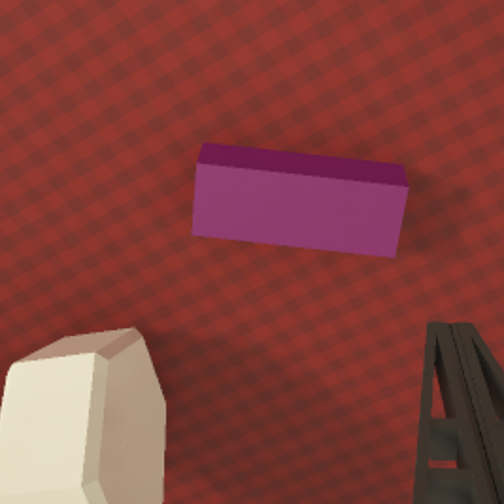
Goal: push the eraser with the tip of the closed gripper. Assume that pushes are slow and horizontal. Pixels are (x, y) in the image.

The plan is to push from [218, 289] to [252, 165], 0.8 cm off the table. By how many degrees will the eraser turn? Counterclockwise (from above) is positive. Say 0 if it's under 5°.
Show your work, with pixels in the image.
In the image, it goes mostly up.
The center of mass is at [298, 199].
The push's line passes left of the center of mass.
Pushing up, left of the center of mass, turns it clockwise.
Answer: -38
